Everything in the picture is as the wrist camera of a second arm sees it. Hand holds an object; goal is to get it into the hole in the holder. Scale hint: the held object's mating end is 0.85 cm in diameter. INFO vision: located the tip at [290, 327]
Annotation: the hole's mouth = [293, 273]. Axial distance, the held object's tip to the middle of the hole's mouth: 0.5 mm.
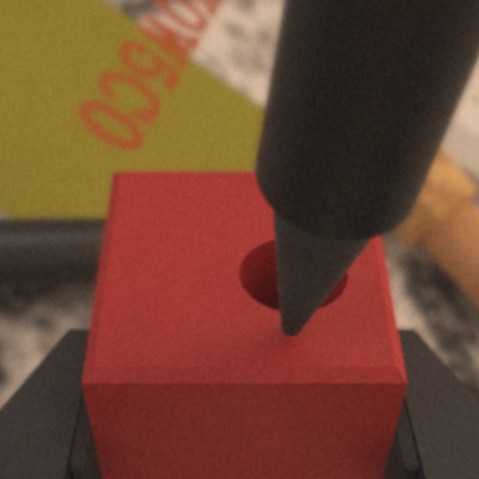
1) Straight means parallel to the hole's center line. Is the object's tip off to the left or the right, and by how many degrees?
The left, 7°
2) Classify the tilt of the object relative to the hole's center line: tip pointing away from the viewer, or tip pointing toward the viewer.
Away
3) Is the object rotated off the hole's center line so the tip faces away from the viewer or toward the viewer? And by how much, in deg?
10 deg away
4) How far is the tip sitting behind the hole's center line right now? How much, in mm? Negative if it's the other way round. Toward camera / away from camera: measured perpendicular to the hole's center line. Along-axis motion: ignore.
-7
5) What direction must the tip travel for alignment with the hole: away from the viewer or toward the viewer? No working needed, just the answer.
Away
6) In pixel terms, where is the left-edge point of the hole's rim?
[239, 269]
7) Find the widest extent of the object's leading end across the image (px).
20
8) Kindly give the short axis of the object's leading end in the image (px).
16
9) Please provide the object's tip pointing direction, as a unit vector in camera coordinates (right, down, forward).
[-0.10, 0.48, 0.87]
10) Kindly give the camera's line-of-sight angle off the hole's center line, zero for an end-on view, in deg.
47
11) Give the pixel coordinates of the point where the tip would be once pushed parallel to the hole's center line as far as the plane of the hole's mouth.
[290, 331]
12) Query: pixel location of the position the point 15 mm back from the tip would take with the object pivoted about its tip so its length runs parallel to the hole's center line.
[303, 181]
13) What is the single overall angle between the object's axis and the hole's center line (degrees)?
12
